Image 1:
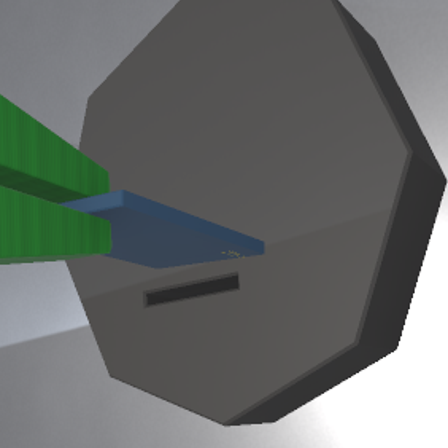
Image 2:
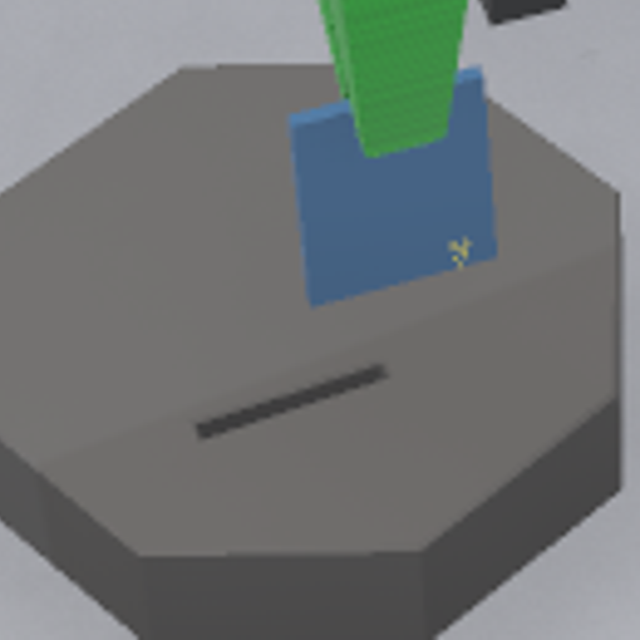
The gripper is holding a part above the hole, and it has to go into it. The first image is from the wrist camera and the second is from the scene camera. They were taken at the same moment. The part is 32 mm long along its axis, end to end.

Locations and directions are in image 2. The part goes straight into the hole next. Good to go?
No. Turn the part 3.8° anticlockwise, as seen from its tail end. Move the part 14.8 mm to the left and 6.3 mm toward the viewer. Then guide it straight in.

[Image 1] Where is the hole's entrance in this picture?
[189, 290]

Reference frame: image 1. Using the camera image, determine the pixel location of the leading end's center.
[209, 256]

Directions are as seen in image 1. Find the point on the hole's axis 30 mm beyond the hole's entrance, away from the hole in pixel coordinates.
[68, 267]

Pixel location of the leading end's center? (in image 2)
[402, 277]

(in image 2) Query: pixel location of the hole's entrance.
[292, 398]

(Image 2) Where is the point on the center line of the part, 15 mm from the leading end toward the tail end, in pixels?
[394, 193]

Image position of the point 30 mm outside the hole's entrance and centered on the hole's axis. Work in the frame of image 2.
[275, 234]

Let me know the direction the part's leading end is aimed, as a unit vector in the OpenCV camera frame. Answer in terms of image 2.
[0.03, 0.78, 0.63]

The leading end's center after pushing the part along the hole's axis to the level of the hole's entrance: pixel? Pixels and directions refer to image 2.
[407, 347]

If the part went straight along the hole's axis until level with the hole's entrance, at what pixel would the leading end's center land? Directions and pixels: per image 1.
[252, 267]

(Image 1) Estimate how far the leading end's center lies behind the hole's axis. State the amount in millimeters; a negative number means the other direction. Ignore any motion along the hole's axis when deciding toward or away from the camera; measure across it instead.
-14.5
